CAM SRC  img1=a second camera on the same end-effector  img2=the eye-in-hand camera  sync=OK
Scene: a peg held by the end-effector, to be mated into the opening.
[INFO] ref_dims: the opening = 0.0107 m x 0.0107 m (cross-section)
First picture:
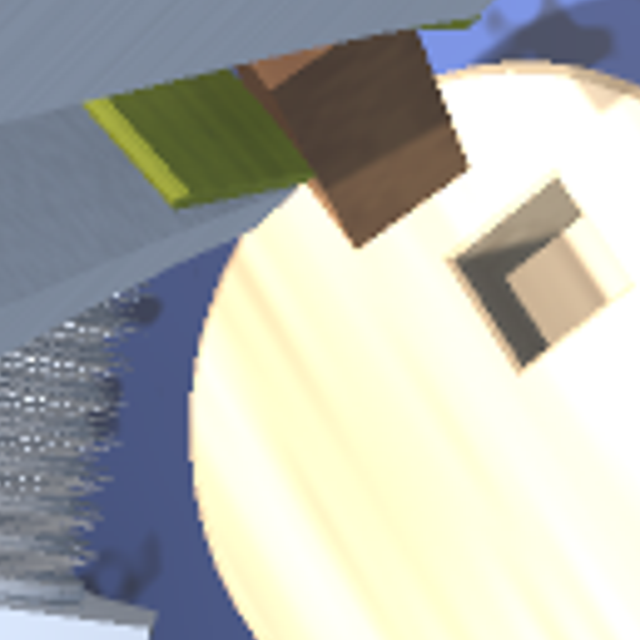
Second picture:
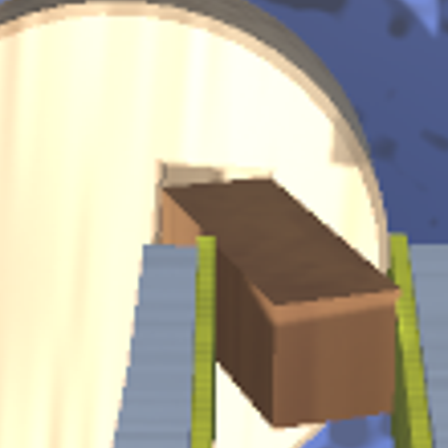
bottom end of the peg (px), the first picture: [374, 158]
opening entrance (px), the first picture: [537, 270]
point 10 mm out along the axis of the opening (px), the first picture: [484, 250]
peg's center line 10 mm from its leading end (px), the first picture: [348, 103]
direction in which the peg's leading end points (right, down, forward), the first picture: [0.12, 0.41, 0.91]
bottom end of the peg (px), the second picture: [216, 235]
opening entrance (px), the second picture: [213, 221]
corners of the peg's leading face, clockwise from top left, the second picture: [160, 187], [270, 176], [269, 282], [161, 295]
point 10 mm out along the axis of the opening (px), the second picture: [211, 254]
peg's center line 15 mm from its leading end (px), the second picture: [275, 296]
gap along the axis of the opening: 22.2 mm
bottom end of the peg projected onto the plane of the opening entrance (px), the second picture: [219, 165]
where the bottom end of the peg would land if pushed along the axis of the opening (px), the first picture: [500, 210]
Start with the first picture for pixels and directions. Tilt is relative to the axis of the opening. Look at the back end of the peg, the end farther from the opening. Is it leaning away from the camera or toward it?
Toward it
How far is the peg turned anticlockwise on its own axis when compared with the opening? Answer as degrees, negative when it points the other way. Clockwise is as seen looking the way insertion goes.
+5
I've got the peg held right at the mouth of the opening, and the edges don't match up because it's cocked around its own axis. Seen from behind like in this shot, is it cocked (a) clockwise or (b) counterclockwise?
b
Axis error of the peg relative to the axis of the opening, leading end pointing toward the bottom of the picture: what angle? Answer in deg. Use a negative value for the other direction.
+16
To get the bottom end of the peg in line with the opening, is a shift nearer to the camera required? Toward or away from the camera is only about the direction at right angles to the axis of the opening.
yes
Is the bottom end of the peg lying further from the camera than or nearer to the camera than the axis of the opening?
further
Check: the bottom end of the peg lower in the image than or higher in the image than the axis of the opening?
higher
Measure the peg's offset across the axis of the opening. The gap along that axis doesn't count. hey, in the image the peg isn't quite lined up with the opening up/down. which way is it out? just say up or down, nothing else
up
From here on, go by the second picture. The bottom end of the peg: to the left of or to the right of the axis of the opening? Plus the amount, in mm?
0.3 mm right
